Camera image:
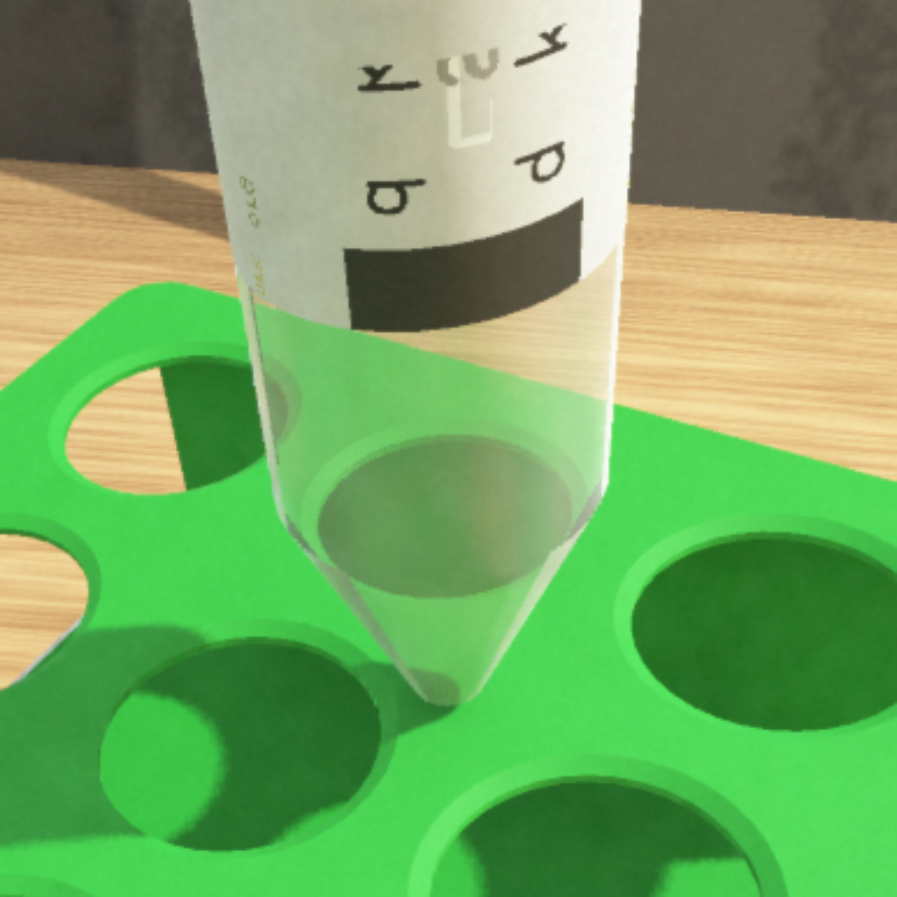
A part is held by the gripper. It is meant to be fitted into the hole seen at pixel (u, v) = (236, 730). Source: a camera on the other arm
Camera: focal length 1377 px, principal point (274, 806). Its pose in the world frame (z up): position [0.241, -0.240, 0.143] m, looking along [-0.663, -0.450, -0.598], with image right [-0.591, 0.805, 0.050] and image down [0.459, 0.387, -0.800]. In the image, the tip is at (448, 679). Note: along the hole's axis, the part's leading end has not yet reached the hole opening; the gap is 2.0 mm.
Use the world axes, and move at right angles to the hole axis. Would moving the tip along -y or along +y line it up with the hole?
-y

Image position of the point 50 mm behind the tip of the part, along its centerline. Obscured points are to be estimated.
(421, 143)

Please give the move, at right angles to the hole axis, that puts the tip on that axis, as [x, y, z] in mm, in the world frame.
[13.0, -15.0, -4.0]

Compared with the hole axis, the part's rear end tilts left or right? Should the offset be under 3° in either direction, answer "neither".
neither

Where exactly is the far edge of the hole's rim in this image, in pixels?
(230, 631)

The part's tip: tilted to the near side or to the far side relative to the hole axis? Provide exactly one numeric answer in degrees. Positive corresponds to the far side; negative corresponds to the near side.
0

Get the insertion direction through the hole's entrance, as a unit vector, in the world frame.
[-0.30, 0.00, -0.96]

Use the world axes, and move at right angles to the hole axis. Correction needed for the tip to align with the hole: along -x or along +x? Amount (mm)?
+x, 13 mm

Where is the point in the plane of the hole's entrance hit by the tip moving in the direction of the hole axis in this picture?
(449, 694)

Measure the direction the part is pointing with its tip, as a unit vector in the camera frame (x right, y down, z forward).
[0.13, 0.62, 0.77]

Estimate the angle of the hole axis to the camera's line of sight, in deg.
43°

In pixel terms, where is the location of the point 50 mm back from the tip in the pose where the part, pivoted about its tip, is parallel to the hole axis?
(425, 140)

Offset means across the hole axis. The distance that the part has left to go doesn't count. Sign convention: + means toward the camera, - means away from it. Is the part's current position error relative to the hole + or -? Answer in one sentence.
The error is -.

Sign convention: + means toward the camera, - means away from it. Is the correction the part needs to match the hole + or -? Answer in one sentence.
The correction is +.
